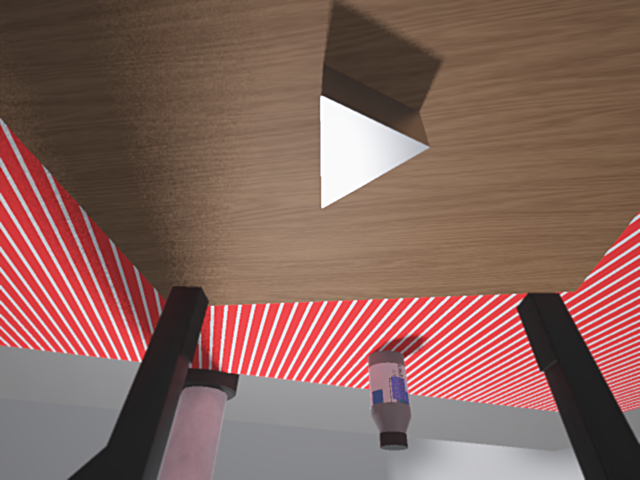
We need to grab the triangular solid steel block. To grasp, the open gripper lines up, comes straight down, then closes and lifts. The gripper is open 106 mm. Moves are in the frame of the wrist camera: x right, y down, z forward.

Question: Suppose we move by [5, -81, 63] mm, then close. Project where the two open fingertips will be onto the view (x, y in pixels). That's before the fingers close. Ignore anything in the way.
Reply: [255, 119] and [460, 120]

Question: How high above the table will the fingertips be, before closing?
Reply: 10 mm

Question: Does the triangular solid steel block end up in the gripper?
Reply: Yes.

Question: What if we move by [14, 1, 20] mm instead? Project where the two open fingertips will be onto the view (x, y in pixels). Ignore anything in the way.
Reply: [257, 289] and [527, 293]

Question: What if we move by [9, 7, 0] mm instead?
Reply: [231, 315] and [548, 321]
